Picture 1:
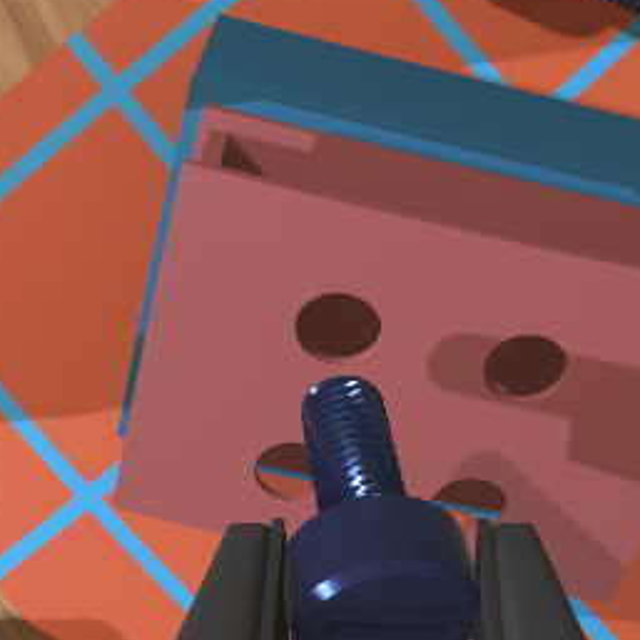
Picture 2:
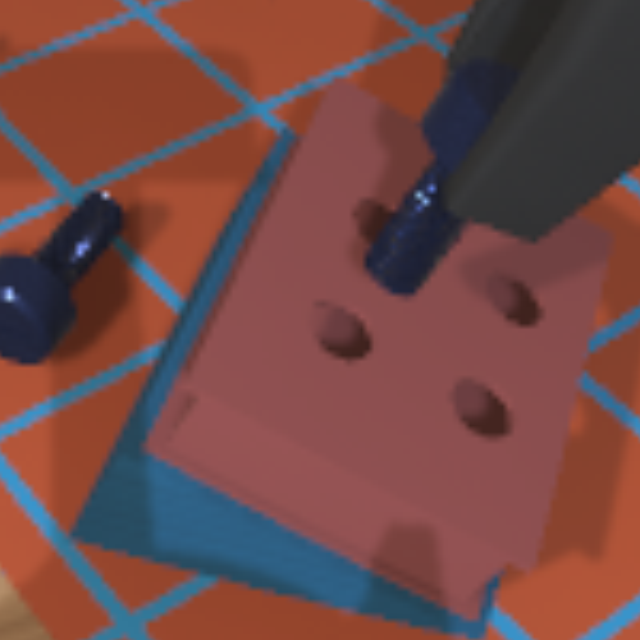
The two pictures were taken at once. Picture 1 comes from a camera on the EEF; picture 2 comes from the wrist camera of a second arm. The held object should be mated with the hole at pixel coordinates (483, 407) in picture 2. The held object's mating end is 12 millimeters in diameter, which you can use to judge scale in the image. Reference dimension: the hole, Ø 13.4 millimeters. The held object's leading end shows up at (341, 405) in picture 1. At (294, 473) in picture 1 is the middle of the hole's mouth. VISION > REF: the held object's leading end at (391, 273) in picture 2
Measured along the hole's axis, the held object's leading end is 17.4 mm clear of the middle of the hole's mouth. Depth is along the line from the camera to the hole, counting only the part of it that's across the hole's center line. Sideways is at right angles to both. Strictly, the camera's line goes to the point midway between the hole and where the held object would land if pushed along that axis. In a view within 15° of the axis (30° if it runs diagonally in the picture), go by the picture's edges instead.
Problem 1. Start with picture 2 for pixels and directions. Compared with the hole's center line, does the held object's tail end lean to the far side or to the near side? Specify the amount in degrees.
10° to the far side
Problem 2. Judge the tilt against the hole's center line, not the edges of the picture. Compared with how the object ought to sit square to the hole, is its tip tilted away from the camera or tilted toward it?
Toward it
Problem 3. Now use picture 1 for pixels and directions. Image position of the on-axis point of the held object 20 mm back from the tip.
(362, 502)
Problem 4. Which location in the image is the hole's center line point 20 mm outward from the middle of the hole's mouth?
(286, 555)
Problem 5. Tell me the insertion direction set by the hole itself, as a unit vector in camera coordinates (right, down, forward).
[0.00, -0.32, 0.95]
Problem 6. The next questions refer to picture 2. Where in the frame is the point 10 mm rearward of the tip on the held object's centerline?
(419, 234)
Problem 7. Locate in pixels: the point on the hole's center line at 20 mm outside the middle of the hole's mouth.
(537, 349)
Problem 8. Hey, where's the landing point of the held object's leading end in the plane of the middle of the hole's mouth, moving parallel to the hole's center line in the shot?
(350, 327)
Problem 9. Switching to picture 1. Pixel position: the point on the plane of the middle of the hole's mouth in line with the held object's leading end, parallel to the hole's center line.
(345, 337)
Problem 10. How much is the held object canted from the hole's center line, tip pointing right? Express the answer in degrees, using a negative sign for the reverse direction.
-9
